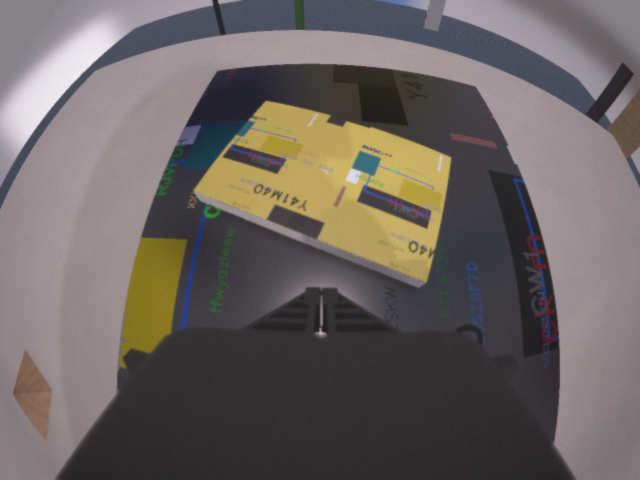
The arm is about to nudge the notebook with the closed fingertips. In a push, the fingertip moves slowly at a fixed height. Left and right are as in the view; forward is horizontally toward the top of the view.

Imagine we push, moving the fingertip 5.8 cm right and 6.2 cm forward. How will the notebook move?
It slides, and turns counterclockwise by about 35° (seen from above).
